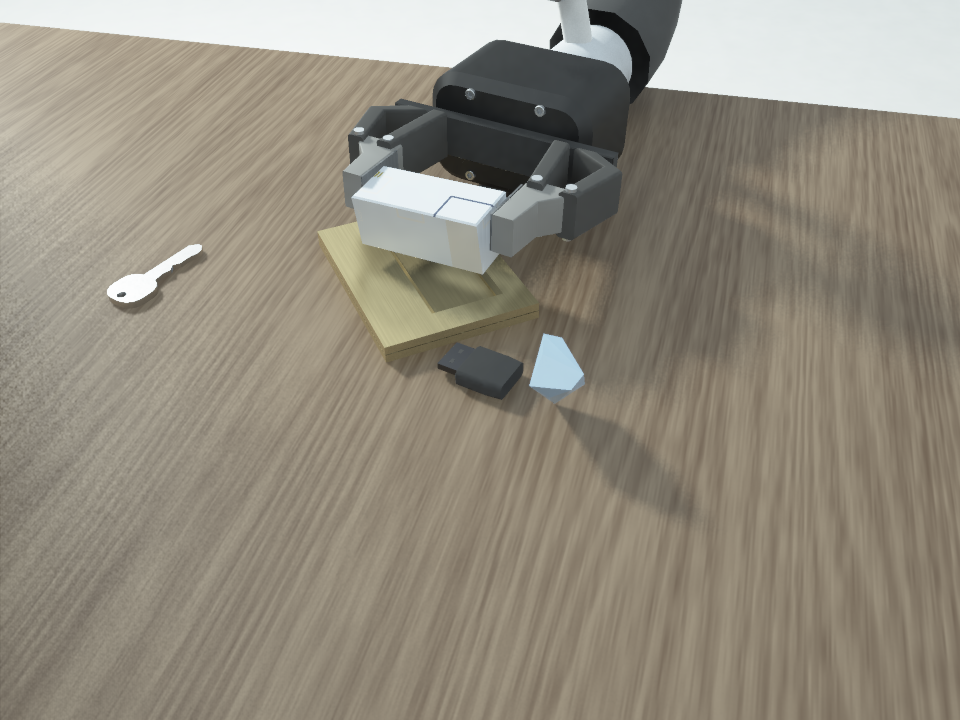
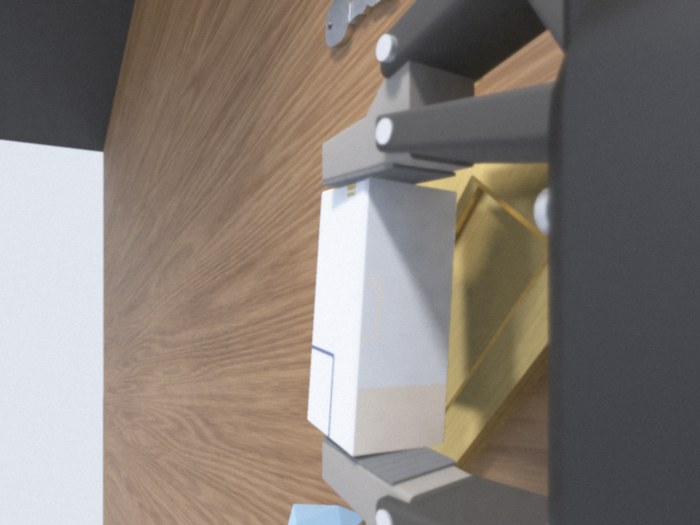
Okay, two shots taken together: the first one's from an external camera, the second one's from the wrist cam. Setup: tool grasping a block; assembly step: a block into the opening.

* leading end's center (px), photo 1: (435, 242)
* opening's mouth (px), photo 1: (437, 261)
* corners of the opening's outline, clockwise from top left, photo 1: (383, 233), (440, 219), (496, 292), (434, 309)
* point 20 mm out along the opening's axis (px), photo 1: (435, 221)
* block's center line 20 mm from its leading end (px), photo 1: (428, 202)
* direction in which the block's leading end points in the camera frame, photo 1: [0.11, 0.72, 0.68]
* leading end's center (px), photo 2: (422, 311)
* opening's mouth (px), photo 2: (450, 311)
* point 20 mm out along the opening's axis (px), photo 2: (388, 314)
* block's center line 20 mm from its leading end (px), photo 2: (351, 310)
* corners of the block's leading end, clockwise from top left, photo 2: (403, 205), (457, 195), (444, 439), (391, 411)
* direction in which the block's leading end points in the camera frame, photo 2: [0.89, 0.07, 0.45]
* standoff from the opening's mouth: 9.4 mm
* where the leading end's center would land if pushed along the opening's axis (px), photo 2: (449, 310)
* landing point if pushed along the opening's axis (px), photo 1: (436, 261)

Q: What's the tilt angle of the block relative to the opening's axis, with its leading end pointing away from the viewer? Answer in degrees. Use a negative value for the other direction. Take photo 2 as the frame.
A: -4.7

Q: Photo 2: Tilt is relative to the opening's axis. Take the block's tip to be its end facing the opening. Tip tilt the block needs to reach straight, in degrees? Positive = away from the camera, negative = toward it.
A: +4.7°

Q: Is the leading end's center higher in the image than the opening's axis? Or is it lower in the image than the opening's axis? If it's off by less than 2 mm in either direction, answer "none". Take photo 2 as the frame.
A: none

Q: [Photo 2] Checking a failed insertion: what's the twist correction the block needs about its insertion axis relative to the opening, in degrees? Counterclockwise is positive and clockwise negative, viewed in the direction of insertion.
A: -37.3°

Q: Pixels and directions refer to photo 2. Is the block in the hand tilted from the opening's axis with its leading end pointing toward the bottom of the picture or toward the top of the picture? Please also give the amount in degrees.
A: down, 3.7 deg

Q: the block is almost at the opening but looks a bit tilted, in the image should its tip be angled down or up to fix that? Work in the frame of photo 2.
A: its tip should be angled up.
